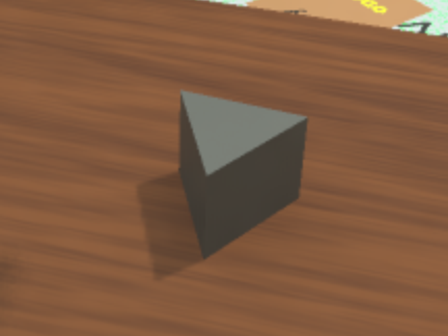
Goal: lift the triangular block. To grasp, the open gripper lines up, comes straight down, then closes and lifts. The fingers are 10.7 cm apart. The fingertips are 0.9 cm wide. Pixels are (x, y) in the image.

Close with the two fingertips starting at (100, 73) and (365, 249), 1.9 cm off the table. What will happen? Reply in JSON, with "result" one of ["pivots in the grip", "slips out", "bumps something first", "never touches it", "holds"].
{"result": "holds"}
